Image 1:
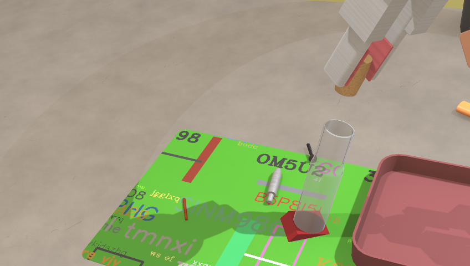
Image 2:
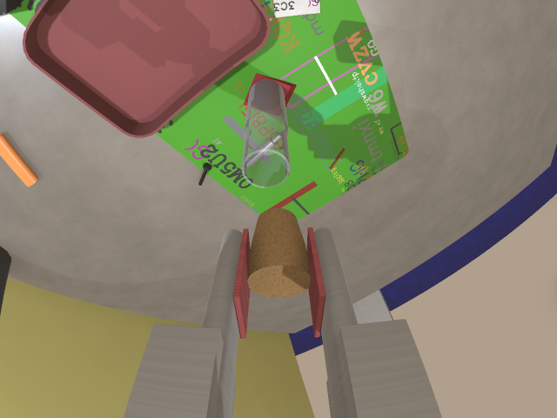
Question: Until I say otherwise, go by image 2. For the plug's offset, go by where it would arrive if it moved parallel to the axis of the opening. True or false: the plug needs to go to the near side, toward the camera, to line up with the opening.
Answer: True

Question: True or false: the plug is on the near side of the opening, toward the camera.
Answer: False

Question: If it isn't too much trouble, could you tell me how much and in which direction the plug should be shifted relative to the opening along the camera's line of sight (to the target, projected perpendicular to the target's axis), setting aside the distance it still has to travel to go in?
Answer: 1.7 mm toward the camera

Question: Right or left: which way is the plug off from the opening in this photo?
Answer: It's off to the right.

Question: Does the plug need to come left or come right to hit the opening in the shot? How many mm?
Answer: Left, 5.4 mm

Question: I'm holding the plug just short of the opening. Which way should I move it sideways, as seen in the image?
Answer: Left.
